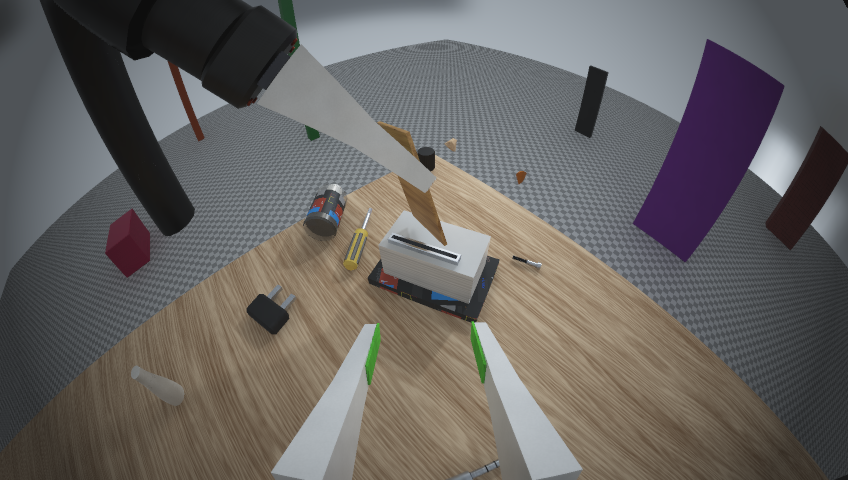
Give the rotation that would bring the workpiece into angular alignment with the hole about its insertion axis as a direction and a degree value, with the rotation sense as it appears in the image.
anticlockwise 37 deg
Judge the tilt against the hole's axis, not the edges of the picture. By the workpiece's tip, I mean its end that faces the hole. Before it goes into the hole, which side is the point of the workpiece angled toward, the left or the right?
It's angled toward the right.
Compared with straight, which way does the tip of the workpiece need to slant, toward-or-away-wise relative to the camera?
Away from the camera
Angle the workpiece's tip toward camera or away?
away
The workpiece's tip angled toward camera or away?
toward
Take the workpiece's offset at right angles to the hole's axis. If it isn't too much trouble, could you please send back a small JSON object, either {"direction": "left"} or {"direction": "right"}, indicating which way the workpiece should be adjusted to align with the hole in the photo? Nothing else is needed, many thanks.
{"direction": "left"}
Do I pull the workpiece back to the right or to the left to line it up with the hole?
left
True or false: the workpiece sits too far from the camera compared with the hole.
True
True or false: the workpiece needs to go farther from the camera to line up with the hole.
False
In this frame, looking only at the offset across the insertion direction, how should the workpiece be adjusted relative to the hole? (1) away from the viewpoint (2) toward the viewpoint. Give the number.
2
